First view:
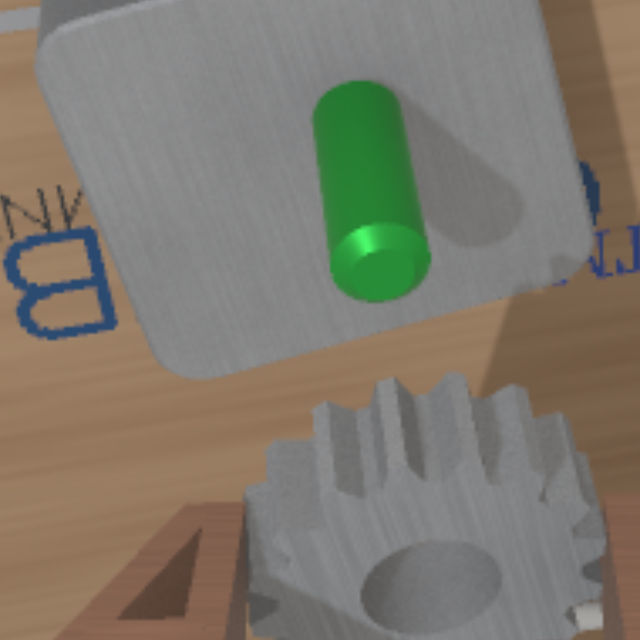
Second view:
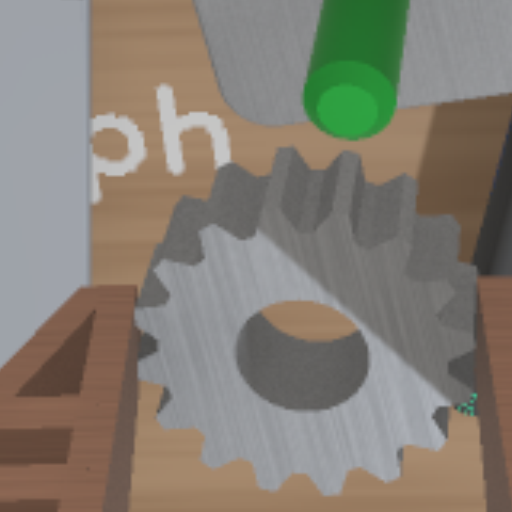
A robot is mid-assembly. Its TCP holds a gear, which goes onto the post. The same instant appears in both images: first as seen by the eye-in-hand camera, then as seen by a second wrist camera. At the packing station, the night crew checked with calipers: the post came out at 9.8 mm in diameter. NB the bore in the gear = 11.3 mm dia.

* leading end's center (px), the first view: [417, 498]
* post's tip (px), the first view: [382, 275]
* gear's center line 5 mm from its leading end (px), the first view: [425, 546]
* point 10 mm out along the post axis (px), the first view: [393, 345]
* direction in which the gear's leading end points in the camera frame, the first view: [-0.17, -0.53, 0.83]
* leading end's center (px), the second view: [315, 288]
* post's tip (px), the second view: [347, 110]
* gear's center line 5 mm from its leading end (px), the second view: [308, 324]
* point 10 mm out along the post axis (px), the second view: [337, 170]
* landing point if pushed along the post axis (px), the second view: [347, 104]
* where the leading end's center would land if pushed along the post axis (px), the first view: [383, 280]

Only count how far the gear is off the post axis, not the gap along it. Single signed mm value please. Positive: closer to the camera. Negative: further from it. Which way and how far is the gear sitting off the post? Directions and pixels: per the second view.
0.7

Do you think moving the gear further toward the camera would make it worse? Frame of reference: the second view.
Yes
